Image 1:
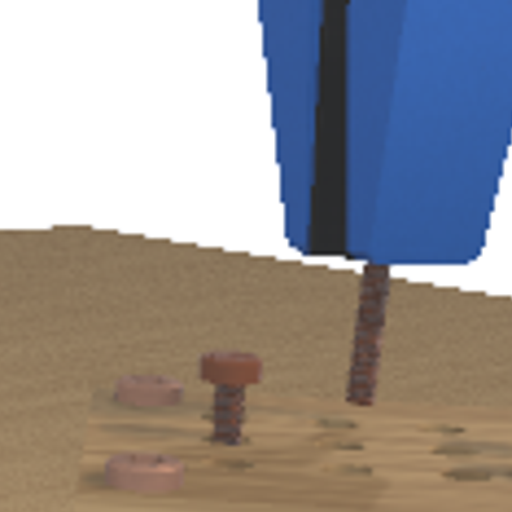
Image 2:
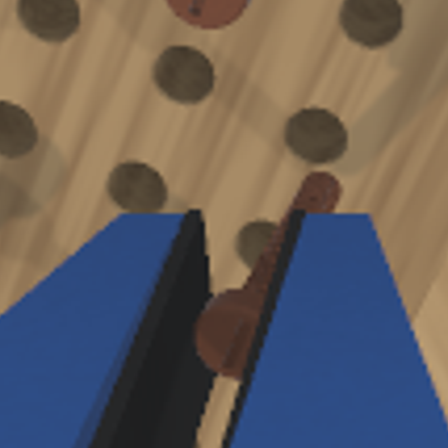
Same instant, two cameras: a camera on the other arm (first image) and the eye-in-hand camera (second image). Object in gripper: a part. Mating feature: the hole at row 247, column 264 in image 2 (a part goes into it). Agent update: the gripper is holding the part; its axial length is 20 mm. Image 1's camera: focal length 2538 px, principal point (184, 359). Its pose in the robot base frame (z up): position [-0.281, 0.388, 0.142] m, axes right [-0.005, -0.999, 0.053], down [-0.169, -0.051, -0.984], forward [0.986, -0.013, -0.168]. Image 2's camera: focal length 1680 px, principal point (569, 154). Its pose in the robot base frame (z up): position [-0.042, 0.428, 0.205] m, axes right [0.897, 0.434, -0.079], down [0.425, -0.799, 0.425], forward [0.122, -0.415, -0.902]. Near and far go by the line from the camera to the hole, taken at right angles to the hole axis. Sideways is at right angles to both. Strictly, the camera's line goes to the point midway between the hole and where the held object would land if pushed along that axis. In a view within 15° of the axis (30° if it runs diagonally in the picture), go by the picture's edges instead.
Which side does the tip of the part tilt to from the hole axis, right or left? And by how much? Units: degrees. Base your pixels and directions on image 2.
2 degrees right
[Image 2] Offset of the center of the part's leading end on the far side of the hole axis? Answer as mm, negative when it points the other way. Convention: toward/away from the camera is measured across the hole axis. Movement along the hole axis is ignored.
-8
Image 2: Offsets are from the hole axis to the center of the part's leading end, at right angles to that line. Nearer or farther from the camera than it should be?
nearer
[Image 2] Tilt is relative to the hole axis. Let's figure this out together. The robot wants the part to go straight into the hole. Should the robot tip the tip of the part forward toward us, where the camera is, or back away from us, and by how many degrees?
Back away from us, 4 degrees.
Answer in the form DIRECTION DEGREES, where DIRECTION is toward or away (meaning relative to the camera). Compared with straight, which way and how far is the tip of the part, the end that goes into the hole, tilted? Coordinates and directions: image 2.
toward 4
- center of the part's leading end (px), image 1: (359, 402)
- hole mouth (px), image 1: (440, 428)
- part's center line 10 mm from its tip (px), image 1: (373, 299)
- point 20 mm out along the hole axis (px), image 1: (455, 217)
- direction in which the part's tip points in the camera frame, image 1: [-0.12, 0.97, 0.20]
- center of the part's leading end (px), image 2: (322, 187)
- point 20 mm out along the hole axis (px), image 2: (188, 396)
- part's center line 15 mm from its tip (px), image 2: (261, 300)
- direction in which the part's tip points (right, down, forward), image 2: [0.13, -0.46, 0.88]
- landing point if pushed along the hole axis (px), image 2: (327, 177)
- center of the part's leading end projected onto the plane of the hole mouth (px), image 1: (358, 420)
